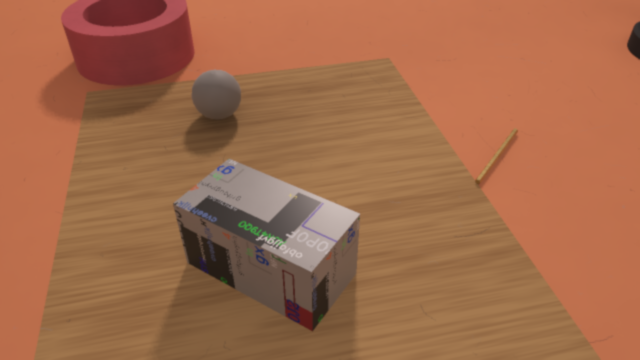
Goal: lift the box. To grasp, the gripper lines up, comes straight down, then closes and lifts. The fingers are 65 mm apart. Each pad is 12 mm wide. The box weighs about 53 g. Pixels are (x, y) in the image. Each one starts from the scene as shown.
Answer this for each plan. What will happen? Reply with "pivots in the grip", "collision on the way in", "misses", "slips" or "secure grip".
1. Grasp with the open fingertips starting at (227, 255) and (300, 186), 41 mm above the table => secure grip
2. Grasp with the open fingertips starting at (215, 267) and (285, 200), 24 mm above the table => secure grip
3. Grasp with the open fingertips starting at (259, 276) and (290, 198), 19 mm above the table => collision on the way in
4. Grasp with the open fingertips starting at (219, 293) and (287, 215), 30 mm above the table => collision on the way in
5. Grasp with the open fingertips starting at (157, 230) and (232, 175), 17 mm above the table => misses
